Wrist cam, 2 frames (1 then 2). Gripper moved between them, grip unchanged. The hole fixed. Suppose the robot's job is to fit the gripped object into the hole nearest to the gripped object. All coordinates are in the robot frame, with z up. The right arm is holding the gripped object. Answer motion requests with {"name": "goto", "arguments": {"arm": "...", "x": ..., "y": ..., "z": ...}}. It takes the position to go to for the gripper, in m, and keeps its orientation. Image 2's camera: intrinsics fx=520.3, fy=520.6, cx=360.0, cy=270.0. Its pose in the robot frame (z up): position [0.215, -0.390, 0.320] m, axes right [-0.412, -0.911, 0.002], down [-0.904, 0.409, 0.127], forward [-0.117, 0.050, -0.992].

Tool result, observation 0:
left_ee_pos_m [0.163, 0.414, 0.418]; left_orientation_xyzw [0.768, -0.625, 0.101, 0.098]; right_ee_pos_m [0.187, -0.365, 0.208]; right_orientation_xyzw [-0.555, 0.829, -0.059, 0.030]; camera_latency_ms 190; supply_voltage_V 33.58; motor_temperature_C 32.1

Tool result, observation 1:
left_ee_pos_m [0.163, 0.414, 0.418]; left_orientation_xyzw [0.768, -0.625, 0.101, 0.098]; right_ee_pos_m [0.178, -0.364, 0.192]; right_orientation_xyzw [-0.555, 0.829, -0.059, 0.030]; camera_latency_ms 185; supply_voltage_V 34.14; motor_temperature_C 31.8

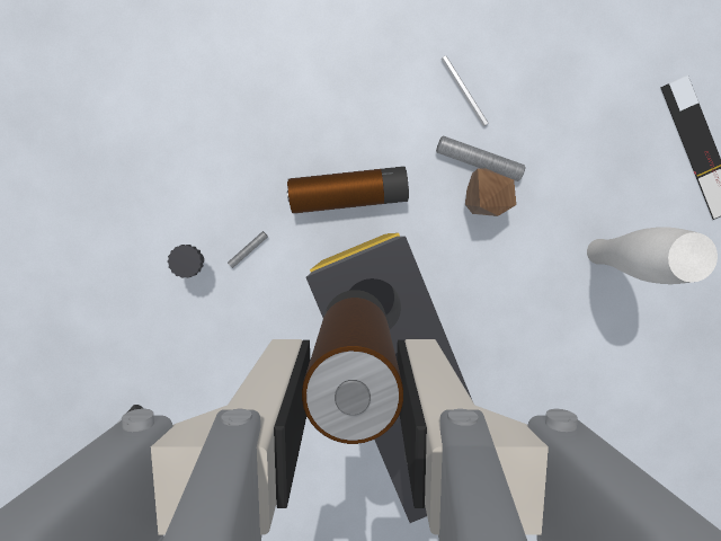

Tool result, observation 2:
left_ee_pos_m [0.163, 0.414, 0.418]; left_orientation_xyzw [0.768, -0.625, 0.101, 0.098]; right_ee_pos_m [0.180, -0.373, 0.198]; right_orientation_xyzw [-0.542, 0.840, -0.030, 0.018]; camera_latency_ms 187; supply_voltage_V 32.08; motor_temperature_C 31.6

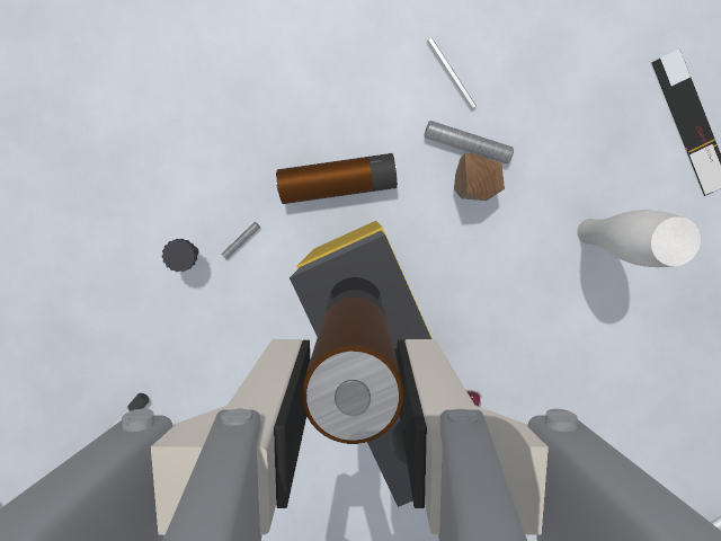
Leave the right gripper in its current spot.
{"name": "goto", "arguments": {"arm": "right", "x": 0.180, "y": -0.373, "z": 0.198}}

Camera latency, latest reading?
187 ms

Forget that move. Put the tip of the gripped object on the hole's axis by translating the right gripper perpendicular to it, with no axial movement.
{"name": "goto", "arguments": {"arm": "right", "x": 0.180, "y": -0.373, "z": 0.198}}

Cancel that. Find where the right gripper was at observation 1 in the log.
[0.178, -0.364, 0.192]
